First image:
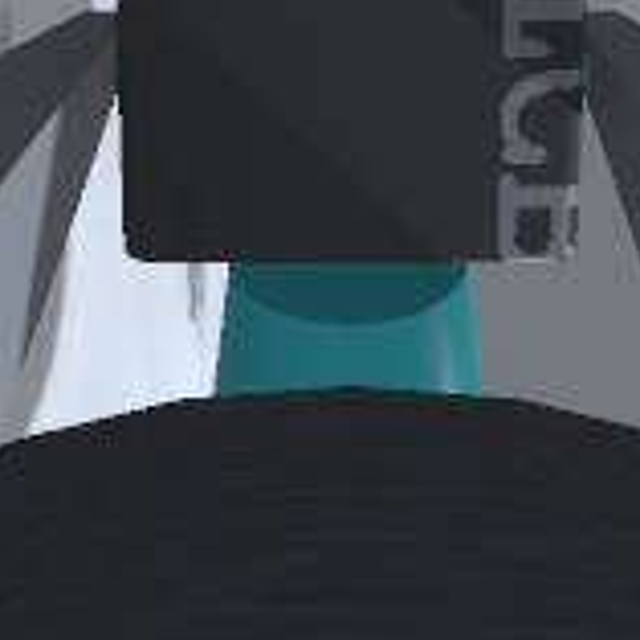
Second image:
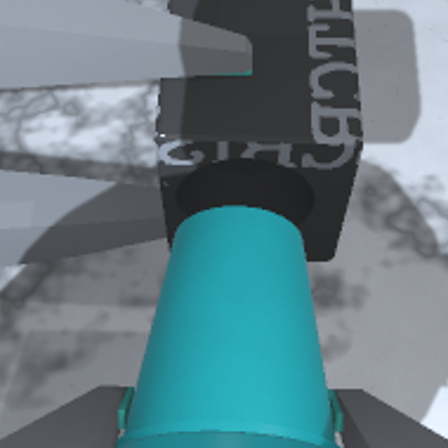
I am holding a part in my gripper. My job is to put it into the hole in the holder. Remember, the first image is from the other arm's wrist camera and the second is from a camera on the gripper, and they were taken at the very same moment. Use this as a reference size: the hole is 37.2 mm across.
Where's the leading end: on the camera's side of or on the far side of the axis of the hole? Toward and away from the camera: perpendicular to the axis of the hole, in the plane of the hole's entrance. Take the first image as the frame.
camera's side

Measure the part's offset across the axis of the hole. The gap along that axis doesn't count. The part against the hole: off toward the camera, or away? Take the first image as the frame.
toward the camera

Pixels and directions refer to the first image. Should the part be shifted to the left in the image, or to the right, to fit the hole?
It should be shifted to the right.

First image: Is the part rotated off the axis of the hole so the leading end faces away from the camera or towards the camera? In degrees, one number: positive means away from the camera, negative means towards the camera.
1
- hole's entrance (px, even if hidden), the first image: [371, 178]
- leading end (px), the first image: [348, 255]
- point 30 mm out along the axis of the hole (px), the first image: [370, 371]
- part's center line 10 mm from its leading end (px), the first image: [348, 320]
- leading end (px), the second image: [238, 242]
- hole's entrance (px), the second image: [244, 202]
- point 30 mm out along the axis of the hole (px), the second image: [242, 301]
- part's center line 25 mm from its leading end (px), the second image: [234, 328]
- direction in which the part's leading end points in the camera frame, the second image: [0.04, -0.88, 0.48]
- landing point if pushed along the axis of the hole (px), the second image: [239, 208]
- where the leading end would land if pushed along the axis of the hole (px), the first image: [348, 183]

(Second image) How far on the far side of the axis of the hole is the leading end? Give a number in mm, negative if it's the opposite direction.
3.2

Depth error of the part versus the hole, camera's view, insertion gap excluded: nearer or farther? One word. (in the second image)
farther
